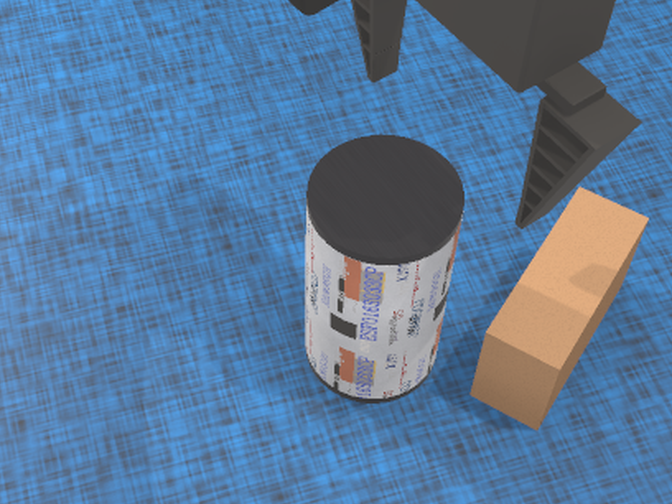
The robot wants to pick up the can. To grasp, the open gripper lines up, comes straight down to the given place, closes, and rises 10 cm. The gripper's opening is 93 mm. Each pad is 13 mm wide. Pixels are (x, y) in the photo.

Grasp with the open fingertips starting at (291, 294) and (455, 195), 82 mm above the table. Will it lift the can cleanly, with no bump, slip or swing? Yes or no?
Yes
